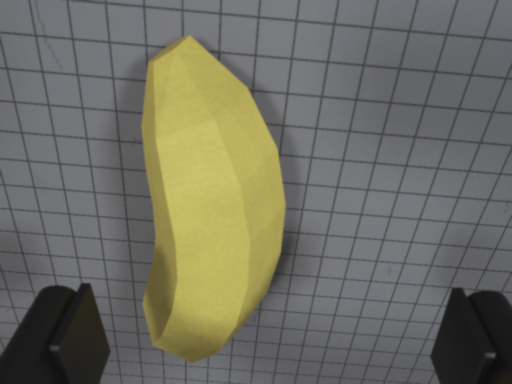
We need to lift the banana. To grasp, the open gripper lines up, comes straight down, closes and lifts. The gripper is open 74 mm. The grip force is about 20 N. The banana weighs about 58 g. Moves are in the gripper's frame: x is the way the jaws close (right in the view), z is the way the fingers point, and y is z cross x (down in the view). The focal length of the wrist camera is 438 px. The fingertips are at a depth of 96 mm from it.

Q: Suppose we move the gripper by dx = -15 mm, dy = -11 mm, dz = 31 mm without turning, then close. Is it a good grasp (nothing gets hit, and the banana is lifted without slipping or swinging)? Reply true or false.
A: true

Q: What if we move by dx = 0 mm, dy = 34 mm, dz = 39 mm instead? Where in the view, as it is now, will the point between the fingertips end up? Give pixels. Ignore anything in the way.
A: (268, 296)

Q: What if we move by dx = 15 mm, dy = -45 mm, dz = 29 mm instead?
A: (339, 75)
